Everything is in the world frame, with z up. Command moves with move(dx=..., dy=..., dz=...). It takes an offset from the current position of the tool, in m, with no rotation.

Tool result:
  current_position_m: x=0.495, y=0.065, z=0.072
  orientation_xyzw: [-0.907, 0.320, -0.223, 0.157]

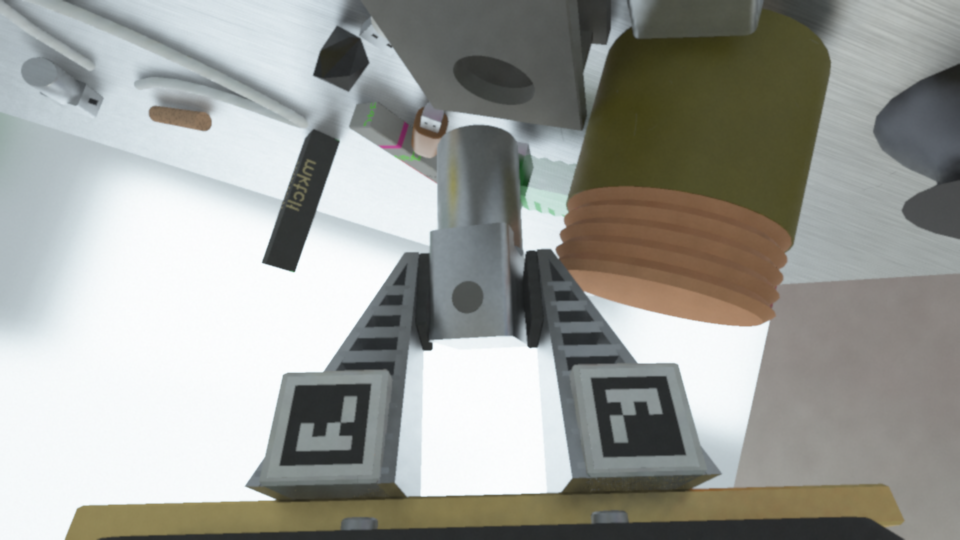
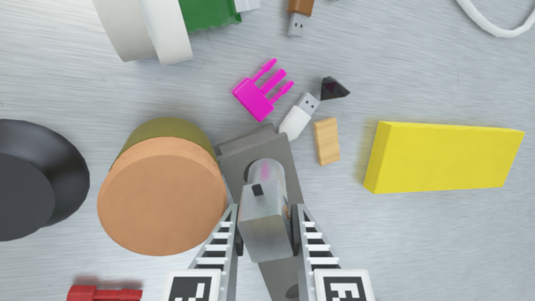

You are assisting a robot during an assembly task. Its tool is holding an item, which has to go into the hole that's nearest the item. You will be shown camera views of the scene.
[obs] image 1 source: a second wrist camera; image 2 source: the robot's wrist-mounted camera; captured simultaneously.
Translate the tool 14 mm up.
move(dx=0.000, dy=0.000, dz=0.014)
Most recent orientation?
[-0.907, 0.320, -0.223, 0.157]
